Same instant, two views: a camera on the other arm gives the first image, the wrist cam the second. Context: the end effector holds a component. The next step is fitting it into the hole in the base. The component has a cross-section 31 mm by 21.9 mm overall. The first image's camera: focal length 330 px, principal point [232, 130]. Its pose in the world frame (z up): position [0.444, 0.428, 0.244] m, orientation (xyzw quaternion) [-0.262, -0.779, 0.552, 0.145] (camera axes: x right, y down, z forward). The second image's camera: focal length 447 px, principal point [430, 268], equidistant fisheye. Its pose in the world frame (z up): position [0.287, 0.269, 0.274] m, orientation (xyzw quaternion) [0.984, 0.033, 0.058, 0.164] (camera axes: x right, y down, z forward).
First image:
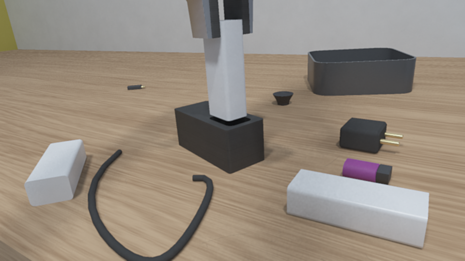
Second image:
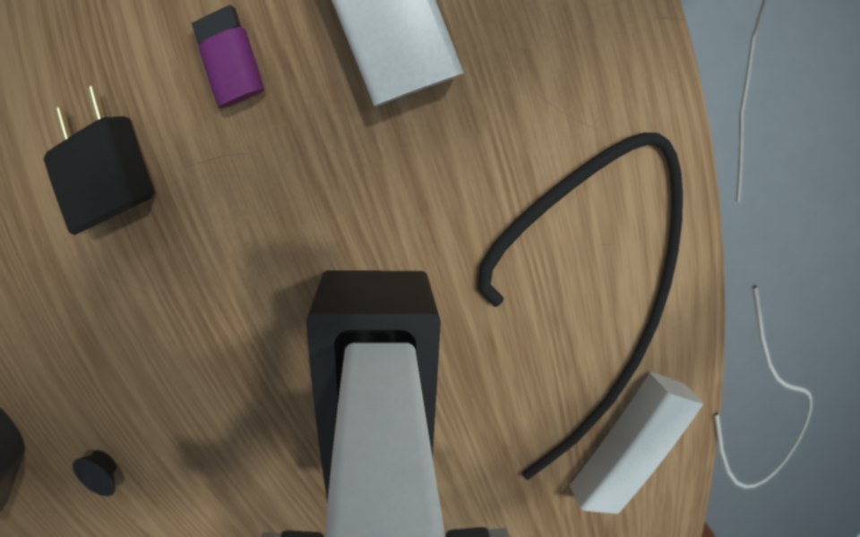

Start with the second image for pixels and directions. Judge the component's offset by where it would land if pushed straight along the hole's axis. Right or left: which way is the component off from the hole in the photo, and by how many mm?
Right, 2 mm
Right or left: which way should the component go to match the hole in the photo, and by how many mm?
Left, 2 mm
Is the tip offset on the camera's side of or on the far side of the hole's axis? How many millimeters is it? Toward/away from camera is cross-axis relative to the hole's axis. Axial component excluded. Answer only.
0 mm
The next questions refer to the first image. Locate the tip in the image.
[228, 114]
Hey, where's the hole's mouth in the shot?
[229, 118]
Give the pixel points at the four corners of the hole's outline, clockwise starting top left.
[207, 118], [229, 111], [253, 119], [229, 127]
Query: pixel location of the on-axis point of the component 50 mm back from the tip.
[224, 58]
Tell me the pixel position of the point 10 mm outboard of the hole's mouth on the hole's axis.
[229, 108]
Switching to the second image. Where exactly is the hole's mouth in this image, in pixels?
[375, 377]
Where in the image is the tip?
[380, 385]
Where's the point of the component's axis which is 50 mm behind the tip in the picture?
[383, 502]
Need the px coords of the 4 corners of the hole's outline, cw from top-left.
[333, 329], [416, 329], [414, 418], [339, 418]
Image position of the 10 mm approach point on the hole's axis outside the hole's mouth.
[375, 394]
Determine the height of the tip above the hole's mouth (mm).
4 mm
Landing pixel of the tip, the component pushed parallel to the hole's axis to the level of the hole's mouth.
[380, 377]
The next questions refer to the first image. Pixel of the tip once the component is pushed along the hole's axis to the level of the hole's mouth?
[228, 119]
